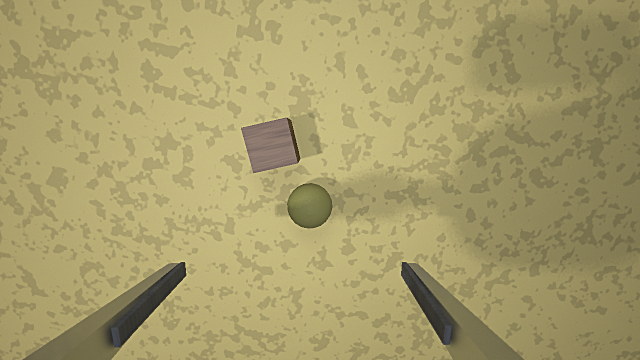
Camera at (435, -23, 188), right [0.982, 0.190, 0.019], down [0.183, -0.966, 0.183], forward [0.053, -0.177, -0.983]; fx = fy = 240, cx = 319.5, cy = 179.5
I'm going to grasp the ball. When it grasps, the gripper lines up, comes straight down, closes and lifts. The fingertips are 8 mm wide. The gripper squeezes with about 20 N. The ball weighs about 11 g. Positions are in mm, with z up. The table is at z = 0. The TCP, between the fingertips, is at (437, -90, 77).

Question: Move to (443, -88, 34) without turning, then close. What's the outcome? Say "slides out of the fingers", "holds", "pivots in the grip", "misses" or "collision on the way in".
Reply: misses
